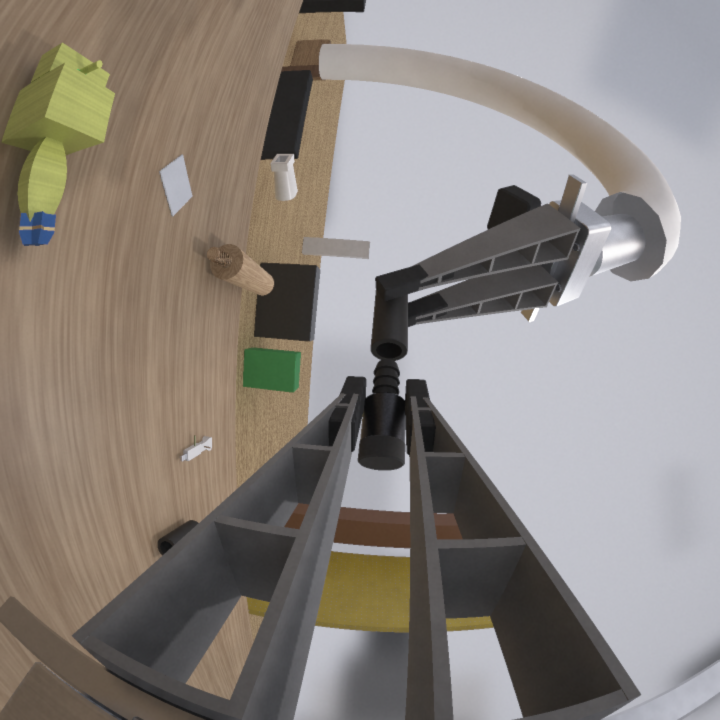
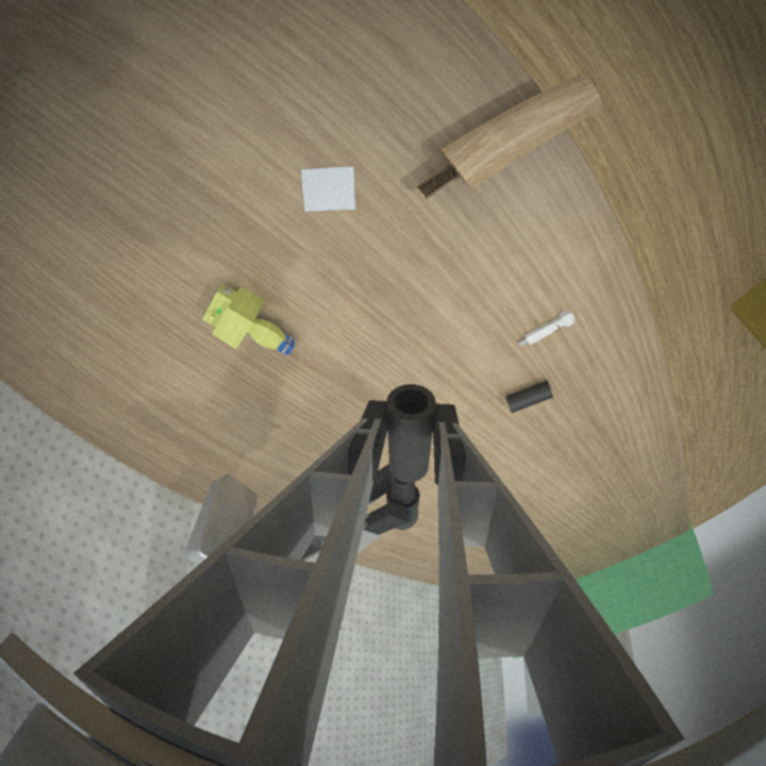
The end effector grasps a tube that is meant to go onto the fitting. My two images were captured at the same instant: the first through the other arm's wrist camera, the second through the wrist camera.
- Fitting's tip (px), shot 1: [387, 365]
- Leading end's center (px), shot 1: [389, 350]
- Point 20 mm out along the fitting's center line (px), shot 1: [389, 329]
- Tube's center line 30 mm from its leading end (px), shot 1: [391, 303]
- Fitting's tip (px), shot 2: [403, 476]
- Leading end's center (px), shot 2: [408, 466]
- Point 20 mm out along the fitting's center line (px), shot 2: [403, 450]
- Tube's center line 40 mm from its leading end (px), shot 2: [411, 402]
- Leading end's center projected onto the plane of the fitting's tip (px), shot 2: [408, 477]
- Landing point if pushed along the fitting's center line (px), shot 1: [388, 368]
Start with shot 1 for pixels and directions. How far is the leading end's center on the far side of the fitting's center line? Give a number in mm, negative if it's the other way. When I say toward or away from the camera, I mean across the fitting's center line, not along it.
2.3
